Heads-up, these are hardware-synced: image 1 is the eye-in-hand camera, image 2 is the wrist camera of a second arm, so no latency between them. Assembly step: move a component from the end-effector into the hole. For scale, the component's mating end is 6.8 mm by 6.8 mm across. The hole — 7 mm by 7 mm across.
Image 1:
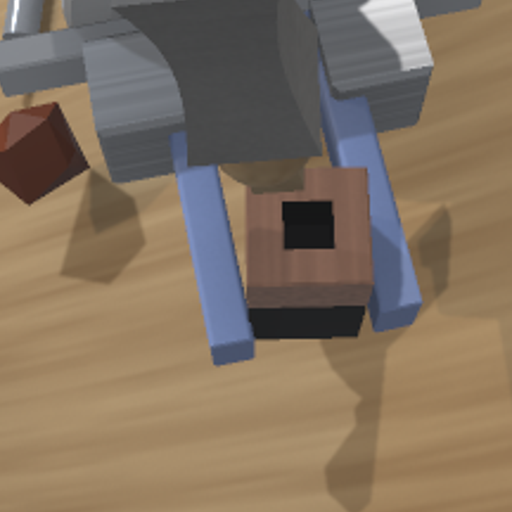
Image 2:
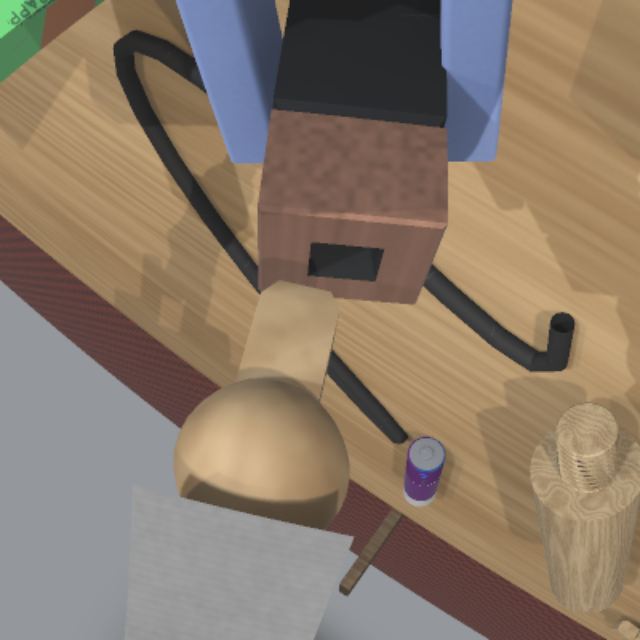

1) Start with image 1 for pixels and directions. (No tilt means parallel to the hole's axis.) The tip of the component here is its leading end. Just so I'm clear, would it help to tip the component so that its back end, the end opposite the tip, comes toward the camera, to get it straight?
Yes

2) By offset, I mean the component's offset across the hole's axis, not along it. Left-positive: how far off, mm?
4.1 mm

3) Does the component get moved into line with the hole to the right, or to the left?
right

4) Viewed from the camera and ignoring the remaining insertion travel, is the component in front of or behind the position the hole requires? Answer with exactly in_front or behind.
behind

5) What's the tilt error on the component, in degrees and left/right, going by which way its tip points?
9° right

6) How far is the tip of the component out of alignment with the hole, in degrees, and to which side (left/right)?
9 degrees, right
